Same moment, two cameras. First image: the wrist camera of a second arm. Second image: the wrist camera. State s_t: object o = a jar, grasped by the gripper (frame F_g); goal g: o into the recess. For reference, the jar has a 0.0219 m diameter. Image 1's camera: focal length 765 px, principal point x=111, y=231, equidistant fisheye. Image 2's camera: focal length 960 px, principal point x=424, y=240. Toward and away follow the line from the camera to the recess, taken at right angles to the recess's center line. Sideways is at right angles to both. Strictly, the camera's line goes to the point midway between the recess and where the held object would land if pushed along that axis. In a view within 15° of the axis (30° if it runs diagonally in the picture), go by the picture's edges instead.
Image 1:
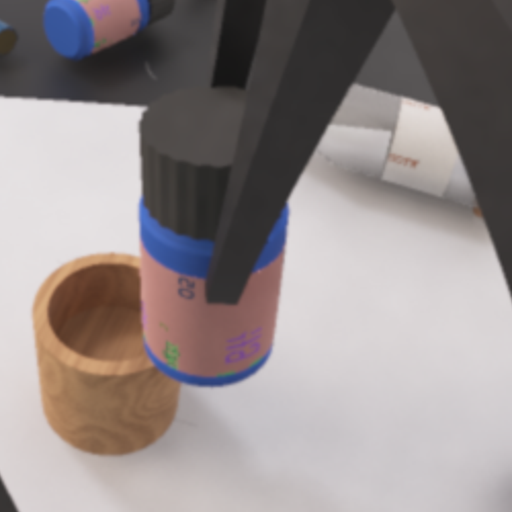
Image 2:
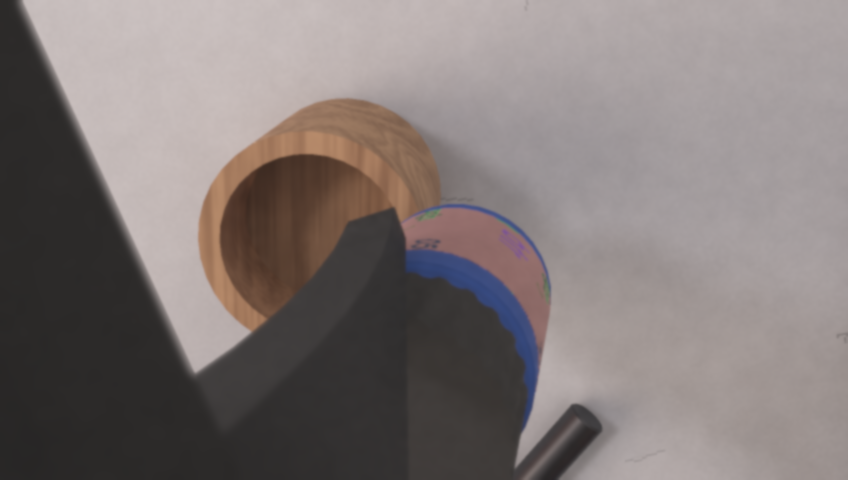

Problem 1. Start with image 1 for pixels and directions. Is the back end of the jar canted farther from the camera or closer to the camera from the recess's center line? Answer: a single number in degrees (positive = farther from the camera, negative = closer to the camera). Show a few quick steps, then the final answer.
If it were straight, the jar would be seen about 38° from end-on
It's seen about 42° from end-on
Its back end leans 42 - 38 = 4° farther from the camera, so its leading end points closer to the camera
Final answer: 4
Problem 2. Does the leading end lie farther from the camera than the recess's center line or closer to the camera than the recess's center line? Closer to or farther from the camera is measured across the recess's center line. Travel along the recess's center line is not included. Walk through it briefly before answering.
Image 1: leading end at x=208, y=344, recess at x=111, y=309
Image 2: leading end at x=461, y=289, recess at x=310, y=245
Let g be the gap along the axis, d the offset away from image 1's camera, and s the offset to the right in image 1
s ≈ 17.5 mm
In image 1 it looks -5.8 mm out along the axis: 0.64 g + 0.77 d - 0.08 s = -5.8
In image 2 it looks -5.8 mm out along the axis: 0.35 g - 0.63 d - 0.7 s = -5.8
Solving: g = 3.3 mm, d = -8.4 mm
Final answer: closer
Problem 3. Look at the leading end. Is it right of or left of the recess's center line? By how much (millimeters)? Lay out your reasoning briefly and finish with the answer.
Leading end at x=208, y=344, recess at x=111, y=309
Gap along the axis ≈ 3.2 mm
Pushed straight in, it lands at x=206, y=355
Its miss has a component of 99.1 px right
Scale that way ≈ 5.65 px/mm
Offset = 99.1 / 5.65 = 17.5 mm
Final answer: 17.5 mm right
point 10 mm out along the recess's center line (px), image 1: x=111, y=272
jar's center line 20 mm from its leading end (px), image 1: x=212, y=256
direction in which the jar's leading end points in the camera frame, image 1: [0.06, 0.77, 0.63]
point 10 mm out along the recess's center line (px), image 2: x=293, y=270
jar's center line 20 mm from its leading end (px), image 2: x=433, y=342
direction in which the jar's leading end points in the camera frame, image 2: [0.18, -0.22, 0.96]
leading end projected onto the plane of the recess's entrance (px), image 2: x=462, y=281
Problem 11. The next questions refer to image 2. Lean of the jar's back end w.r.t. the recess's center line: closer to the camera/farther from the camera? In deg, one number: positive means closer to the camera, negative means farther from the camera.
1
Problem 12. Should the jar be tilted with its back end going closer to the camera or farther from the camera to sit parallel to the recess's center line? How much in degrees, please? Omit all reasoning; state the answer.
1° farther
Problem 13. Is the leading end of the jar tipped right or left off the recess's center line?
right
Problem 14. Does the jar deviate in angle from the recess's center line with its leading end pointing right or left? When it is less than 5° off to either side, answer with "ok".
right
